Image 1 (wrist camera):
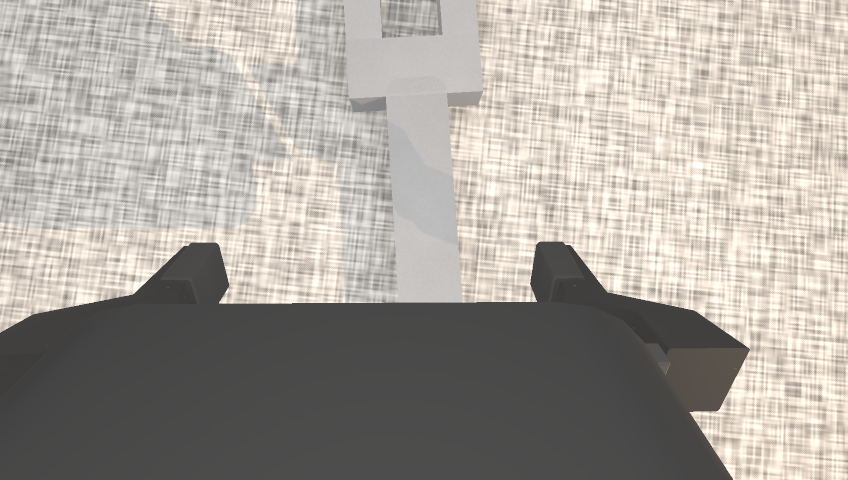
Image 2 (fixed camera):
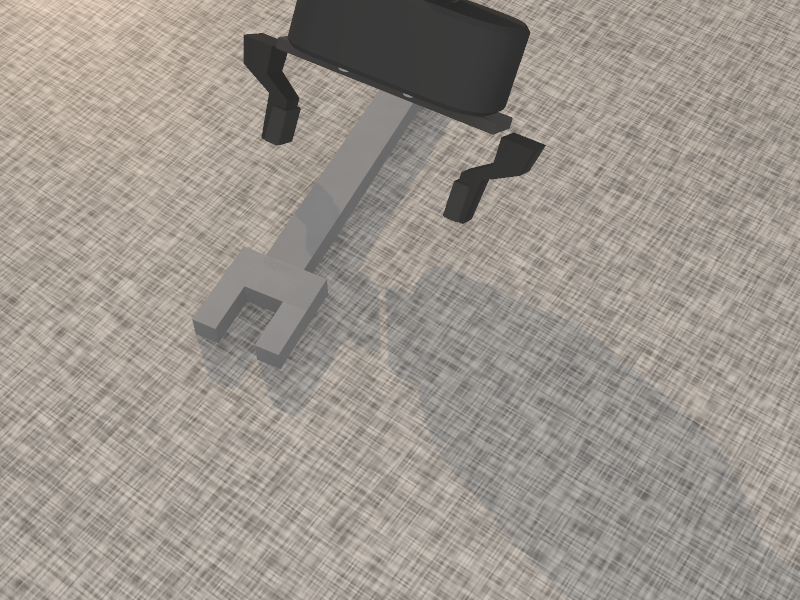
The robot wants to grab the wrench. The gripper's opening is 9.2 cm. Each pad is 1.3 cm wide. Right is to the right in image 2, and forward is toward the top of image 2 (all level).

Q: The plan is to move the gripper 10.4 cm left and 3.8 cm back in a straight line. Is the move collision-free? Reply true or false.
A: true
